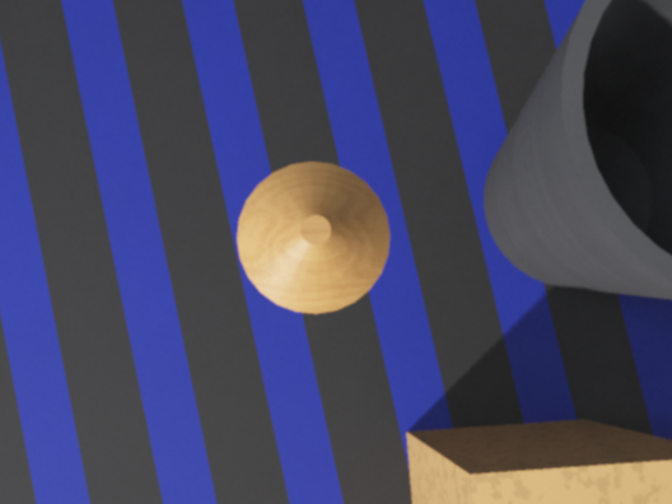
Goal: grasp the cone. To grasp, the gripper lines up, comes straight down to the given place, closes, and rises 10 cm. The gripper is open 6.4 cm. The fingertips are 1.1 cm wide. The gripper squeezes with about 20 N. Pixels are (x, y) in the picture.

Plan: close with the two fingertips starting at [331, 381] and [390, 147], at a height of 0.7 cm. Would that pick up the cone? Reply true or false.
false
